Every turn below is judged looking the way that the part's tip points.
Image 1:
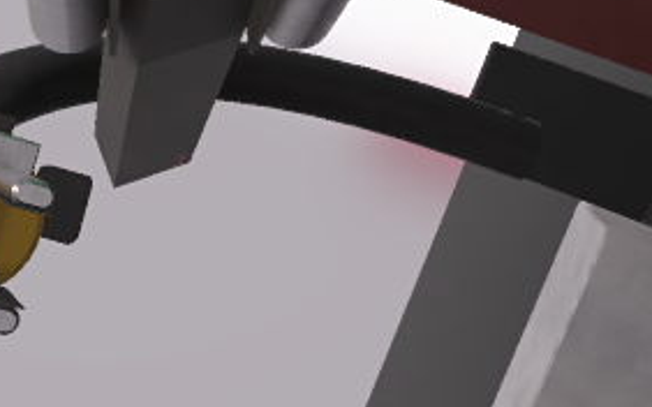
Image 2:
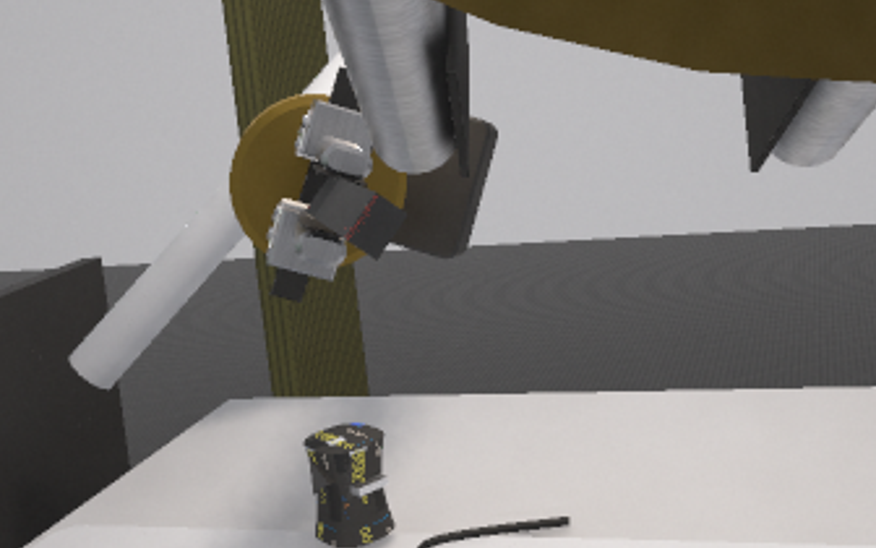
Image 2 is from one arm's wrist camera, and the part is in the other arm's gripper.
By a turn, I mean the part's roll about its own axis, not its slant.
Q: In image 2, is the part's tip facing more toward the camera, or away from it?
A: Toward
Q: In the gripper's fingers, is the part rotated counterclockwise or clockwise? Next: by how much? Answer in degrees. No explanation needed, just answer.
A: Counterclockwise, 18°
